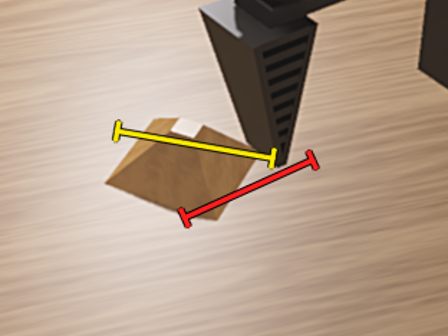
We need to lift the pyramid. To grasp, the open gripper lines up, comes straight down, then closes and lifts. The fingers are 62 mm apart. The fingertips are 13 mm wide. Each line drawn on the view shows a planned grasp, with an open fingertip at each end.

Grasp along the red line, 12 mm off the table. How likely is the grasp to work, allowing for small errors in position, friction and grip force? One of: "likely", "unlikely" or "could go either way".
unlikely
